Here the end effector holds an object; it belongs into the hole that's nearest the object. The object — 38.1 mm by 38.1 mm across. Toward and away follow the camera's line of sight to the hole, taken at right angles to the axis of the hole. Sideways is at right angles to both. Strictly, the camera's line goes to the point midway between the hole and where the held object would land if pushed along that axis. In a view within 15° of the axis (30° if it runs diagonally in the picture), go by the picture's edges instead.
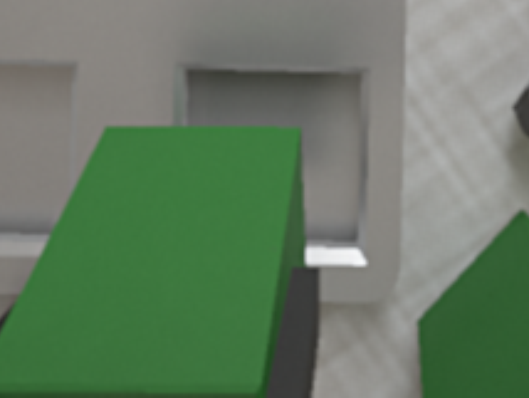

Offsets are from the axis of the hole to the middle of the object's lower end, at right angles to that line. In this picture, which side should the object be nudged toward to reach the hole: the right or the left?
It should be nudged toward the right.

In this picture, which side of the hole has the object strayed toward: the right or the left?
It has strayed toward the left.

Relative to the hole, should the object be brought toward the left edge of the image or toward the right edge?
It should be brought toward the right edge.

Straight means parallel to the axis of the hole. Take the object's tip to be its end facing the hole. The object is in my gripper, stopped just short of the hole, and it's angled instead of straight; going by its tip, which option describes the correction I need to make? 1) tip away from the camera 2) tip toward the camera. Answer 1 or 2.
1
